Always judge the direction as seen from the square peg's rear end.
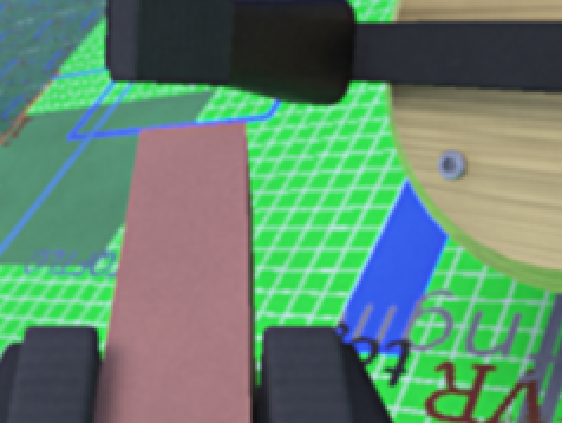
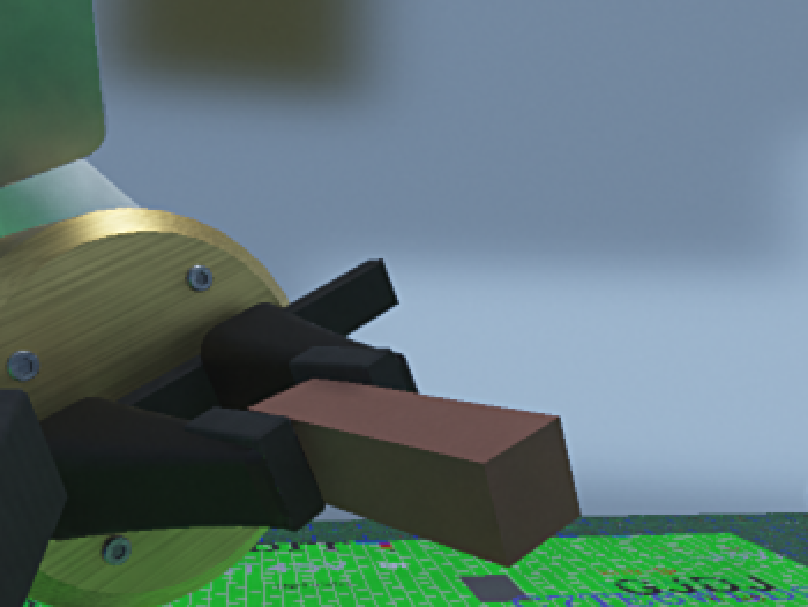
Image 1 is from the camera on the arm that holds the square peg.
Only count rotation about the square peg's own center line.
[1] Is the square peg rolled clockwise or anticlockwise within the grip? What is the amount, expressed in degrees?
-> Anticlockwise, 6.6°
